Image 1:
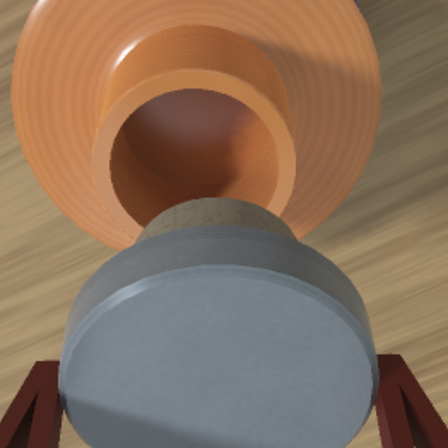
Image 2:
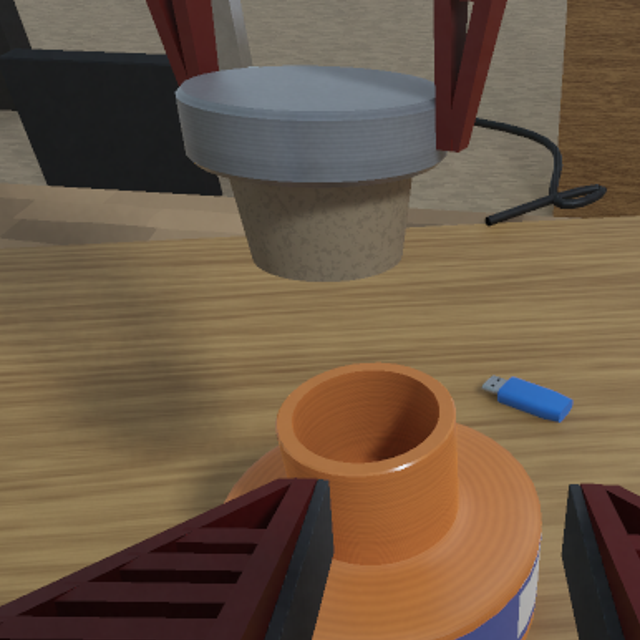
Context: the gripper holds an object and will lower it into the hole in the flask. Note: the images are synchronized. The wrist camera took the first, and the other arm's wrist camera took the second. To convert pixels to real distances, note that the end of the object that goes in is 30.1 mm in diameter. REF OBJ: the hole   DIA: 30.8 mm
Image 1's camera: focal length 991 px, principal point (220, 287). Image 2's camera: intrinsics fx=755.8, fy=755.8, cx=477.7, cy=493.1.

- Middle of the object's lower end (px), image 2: (328, 254)
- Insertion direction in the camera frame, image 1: [-0.01, -0.52, 0.86]
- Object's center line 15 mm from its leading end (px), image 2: (321, 165)
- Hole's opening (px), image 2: (366, 413)
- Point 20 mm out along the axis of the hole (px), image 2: (354, 331)
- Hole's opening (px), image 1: (194, 169)
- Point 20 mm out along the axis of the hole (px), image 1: (192, 220)
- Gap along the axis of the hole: 34.5 mm
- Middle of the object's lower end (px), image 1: (216, 269)
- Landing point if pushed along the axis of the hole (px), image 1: (215, 174)
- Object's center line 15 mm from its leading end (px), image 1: (217, 335)
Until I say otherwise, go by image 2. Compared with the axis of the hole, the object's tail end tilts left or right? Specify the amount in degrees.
4° right
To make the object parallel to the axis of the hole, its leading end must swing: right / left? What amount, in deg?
4° right
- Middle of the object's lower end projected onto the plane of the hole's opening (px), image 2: (351, 406)
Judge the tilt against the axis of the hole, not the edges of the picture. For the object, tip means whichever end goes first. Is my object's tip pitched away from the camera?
No.
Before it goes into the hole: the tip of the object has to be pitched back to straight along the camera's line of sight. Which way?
Away from the lens
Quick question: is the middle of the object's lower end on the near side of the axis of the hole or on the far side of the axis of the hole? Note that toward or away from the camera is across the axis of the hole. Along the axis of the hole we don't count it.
Far side
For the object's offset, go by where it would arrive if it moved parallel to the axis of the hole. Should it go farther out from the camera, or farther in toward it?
Farther in toward the camera, 2.9 mm.
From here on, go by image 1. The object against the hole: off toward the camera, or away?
away
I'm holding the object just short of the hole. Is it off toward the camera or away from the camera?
It's off away from the camera.
